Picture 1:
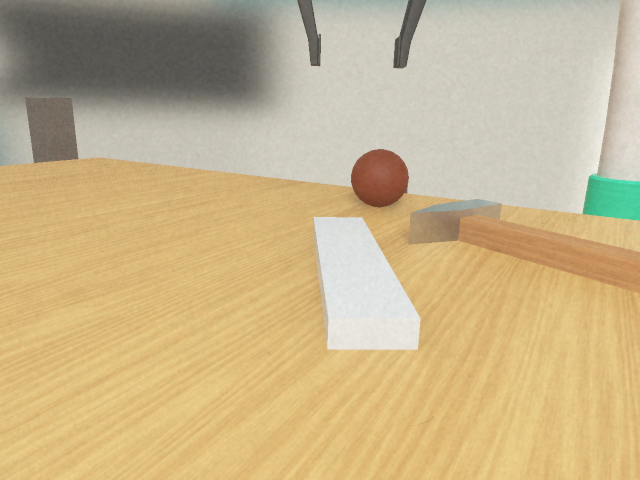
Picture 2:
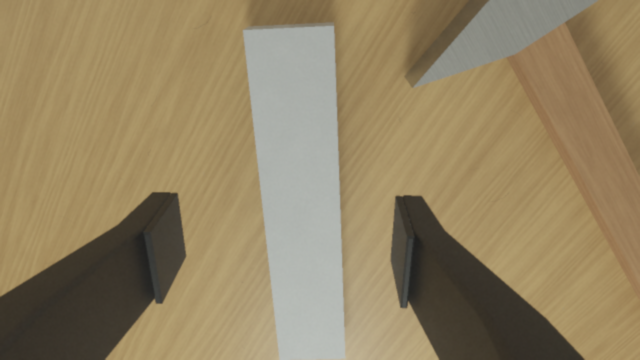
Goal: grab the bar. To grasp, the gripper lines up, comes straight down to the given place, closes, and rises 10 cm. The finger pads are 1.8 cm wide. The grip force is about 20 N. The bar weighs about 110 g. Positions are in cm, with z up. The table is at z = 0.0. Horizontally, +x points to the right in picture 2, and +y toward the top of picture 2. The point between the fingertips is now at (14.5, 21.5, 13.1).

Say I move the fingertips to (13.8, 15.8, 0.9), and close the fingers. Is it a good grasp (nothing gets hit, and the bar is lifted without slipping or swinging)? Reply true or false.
true
